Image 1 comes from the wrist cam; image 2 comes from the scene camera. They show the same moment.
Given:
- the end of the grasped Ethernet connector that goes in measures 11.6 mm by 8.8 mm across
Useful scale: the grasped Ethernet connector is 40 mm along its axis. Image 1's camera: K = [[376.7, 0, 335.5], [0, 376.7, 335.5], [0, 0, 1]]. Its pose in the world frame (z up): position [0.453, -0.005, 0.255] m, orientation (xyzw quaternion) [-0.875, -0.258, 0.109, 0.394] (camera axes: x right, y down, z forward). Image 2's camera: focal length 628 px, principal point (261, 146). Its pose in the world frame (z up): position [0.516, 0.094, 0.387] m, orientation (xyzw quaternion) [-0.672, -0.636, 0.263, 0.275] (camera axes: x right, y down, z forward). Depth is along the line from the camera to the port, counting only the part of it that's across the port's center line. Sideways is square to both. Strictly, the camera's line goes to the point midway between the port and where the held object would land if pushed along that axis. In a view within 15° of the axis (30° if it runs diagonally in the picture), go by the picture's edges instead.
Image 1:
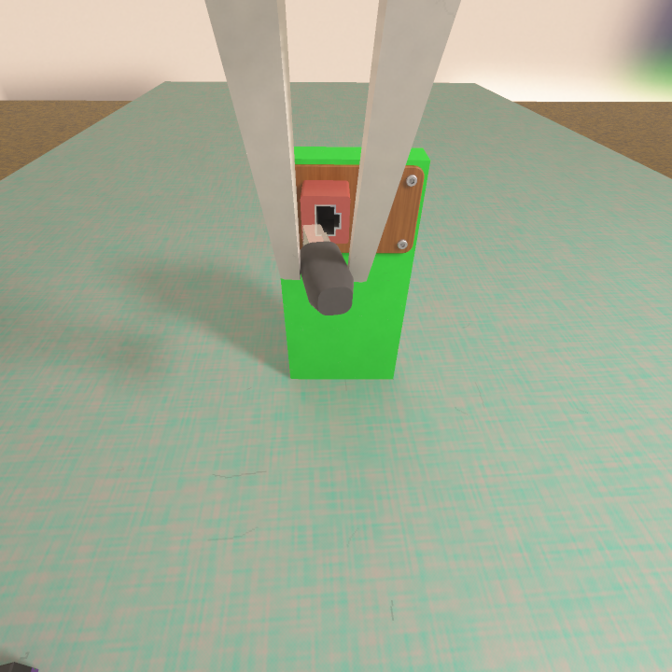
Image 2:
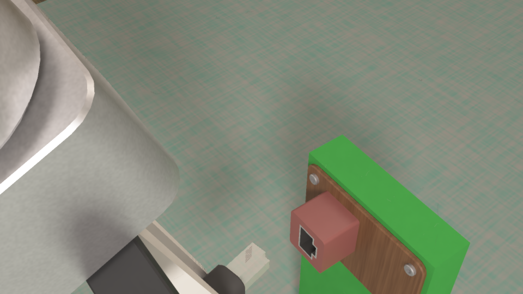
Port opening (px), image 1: (325, 220)
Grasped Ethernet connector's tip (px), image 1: (311, 239)
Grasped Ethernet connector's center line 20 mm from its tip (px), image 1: (322, 266)
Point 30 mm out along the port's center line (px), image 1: (324, 257)
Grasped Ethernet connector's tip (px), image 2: (259, 255)
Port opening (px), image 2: (306, 242)
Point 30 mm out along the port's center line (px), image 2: (242, 281)
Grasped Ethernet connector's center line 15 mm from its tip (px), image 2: (231, 280)
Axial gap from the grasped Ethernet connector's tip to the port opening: 19 mm
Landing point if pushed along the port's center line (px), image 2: (298, 231)
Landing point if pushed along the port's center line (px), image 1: (313, 217)

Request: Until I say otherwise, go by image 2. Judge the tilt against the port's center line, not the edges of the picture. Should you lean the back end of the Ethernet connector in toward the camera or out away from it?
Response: away

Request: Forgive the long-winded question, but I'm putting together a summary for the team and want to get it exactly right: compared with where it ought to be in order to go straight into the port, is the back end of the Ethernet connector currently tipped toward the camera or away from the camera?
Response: Toward

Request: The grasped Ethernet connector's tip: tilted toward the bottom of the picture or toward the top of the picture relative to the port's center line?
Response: Up

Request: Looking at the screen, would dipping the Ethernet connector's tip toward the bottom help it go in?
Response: Yes

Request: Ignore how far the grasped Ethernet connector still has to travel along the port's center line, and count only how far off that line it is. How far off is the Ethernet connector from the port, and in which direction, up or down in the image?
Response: 5 mm up

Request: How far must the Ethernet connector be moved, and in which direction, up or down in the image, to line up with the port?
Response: 5 mm down

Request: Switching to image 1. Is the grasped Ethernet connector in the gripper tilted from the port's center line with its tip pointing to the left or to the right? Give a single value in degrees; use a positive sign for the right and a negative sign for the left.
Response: -12
